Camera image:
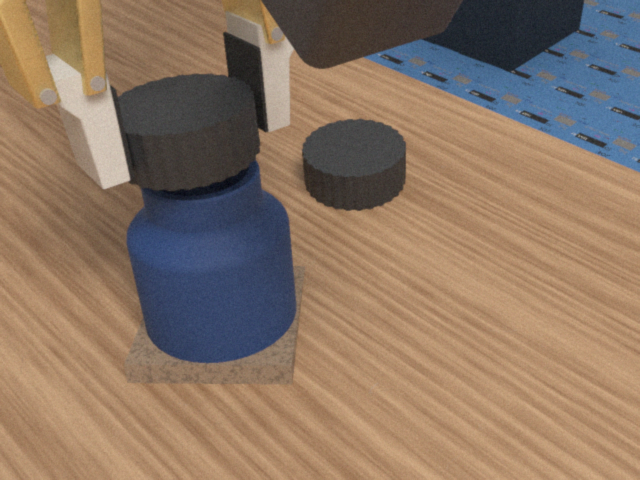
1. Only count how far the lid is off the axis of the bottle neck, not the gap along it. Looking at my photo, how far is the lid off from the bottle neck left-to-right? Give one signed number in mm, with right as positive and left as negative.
-2.7 mm
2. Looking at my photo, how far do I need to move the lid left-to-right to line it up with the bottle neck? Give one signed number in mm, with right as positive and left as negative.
+2.7 mm
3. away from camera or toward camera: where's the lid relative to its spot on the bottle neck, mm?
toward camera, 2.6 mm
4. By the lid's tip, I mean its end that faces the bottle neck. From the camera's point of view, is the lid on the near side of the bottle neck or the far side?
The near side.
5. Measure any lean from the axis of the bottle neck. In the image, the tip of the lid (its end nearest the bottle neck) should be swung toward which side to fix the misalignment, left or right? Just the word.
left
